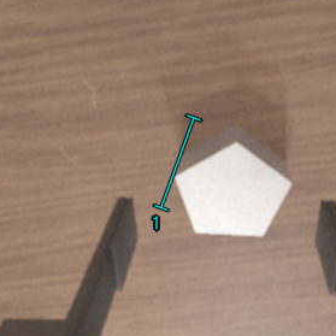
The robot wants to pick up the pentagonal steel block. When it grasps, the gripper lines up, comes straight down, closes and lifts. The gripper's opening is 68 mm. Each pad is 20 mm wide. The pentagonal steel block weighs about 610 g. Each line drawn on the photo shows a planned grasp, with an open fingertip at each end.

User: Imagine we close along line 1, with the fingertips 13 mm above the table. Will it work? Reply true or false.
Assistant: false
